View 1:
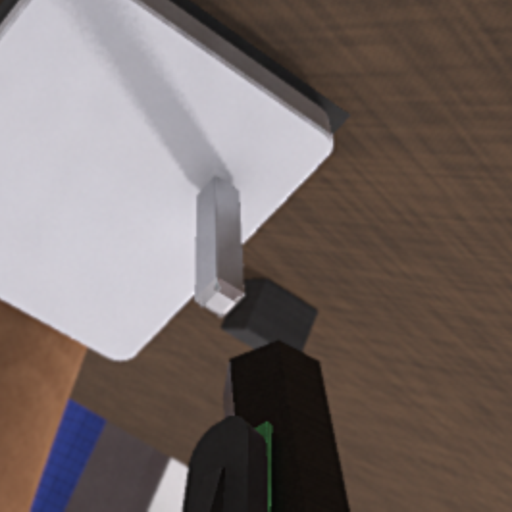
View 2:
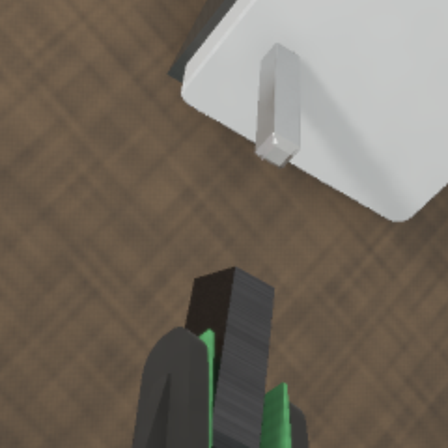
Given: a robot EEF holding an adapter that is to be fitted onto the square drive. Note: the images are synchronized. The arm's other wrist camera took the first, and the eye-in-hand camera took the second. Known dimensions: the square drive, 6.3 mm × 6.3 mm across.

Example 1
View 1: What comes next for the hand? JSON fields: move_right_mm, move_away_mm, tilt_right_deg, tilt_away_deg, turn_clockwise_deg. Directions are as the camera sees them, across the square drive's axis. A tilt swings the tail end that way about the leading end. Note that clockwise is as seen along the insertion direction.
{"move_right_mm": -7.5, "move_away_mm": 7.8, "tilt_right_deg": -3, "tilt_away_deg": -1, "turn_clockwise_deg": 1}
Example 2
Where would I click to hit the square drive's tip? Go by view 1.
(219, 302)
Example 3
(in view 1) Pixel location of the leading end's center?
(270, 378)
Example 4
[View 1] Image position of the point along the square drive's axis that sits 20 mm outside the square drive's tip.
(220, 390)
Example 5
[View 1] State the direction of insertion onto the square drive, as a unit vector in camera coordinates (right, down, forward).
[-0.07, -0.44, 0.89]
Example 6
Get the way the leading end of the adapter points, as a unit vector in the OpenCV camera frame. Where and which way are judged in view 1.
[-0.12, -0.46, 0.88]
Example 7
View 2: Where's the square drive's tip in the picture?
(277, 155)
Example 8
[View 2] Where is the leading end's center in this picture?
(233, 298)
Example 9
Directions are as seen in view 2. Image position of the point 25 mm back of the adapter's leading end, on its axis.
(213, 436)
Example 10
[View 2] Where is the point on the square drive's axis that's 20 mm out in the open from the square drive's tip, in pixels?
(275, 233)
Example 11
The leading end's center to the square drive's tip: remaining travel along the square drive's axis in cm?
2.61 cm
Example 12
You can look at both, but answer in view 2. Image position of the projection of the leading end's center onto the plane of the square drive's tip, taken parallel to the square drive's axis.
(242, 190)
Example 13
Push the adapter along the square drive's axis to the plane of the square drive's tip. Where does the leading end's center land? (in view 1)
(262, 263)
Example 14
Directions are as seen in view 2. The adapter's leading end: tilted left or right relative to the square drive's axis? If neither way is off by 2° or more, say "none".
right
